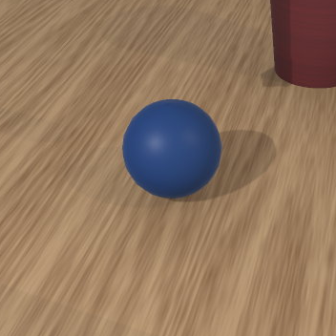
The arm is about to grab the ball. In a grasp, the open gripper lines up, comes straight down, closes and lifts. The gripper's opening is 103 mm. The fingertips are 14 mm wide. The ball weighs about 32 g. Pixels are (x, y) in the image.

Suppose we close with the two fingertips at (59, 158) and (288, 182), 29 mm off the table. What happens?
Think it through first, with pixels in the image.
Way in: clear.
The fingers overlap it by 9 mm from their tips.
They only catch its edge, so the first finger pushes it aside.
Answer: A finger catches its edge, and pushes it aside.
